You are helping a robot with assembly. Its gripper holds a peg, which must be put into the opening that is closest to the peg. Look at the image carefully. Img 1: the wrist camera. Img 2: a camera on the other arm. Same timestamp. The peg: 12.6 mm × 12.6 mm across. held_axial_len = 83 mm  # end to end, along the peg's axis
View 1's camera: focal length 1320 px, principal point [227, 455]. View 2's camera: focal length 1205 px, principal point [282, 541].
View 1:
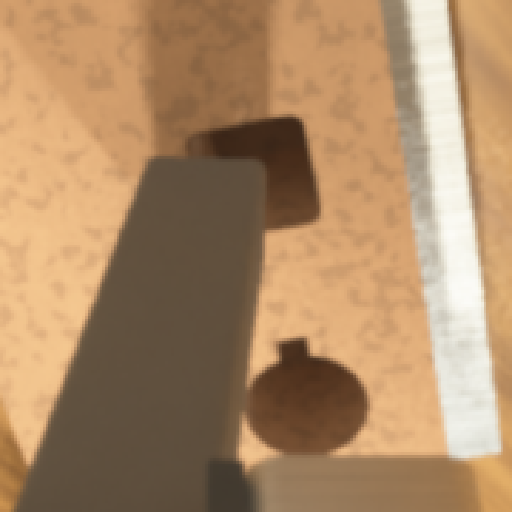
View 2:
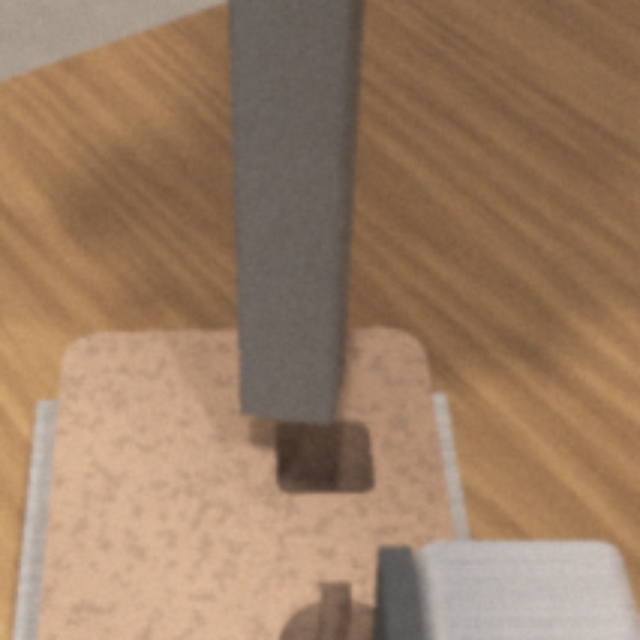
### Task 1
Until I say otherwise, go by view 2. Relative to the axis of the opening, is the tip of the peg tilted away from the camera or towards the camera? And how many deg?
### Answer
6.0 degrees towards

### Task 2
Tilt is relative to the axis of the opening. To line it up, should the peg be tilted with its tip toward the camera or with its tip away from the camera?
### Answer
Tilt it 6.0° with its tip away from the camera.

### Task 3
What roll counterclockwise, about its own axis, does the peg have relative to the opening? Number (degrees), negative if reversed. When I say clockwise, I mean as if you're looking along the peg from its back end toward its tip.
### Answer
-12.7

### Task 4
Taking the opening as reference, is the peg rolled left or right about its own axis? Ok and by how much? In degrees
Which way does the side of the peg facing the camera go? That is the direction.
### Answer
12.7 degrees left

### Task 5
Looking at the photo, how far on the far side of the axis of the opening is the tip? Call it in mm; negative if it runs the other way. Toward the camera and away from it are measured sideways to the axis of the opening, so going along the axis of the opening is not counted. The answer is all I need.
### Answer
1.7

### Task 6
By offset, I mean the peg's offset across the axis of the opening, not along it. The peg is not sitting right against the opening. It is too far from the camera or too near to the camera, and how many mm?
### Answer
Too far from the camera, by 1.7 mm.

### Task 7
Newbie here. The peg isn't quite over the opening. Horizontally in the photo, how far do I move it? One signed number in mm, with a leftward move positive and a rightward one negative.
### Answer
-4.8 mm

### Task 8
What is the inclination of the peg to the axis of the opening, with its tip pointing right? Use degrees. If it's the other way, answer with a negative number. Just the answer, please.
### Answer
1.6

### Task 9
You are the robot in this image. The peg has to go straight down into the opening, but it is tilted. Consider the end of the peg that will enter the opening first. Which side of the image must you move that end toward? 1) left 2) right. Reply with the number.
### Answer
1
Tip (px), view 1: [205, 216]
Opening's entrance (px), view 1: [254, 179]
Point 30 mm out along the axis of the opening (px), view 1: [247, 320]
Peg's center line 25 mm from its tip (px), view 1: [179, 320]
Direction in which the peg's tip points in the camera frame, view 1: [0.08, -0.52, 0.85]
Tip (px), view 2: [293, 389]
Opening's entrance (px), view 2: [323, 456]
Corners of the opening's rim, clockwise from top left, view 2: [273, 421], [367, 419], [376, 492], [277, 494]
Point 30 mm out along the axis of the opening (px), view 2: [336, 294]
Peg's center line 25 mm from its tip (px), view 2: [295, 227]
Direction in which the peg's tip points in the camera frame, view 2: [0.00, 0.68, 0.74]
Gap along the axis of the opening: 11.4 mm
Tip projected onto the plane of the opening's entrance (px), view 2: [290, 444]
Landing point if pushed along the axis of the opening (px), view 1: [210, 168]

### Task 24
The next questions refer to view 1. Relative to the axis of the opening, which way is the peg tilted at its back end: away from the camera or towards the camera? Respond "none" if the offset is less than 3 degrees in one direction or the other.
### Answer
Towards

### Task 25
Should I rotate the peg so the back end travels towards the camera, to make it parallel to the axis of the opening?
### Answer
No

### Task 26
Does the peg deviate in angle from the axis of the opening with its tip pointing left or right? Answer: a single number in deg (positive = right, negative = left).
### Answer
2.6

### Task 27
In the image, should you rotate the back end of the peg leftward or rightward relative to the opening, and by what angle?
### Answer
Rightward, 2.6°
